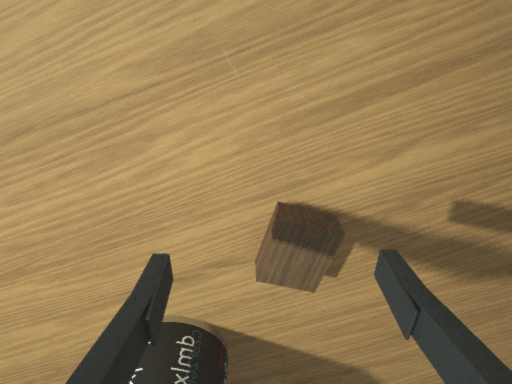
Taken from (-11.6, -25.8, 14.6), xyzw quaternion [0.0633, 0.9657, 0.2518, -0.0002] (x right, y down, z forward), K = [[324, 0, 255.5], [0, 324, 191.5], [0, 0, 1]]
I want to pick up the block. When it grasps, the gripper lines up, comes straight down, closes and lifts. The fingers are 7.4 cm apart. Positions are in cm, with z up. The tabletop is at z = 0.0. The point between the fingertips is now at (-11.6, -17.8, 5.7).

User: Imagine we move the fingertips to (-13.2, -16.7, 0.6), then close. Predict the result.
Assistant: It slips out as the fingers close.

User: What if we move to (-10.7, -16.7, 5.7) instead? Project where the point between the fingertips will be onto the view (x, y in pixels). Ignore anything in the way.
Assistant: (251, 288)

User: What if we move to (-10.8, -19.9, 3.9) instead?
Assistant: (243, 192)

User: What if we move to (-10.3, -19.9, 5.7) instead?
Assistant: (228, 221)

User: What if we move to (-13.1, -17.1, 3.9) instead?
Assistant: (307, 245)

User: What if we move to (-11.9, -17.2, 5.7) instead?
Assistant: (282, 275)

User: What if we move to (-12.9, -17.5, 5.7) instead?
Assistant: (310, 266)
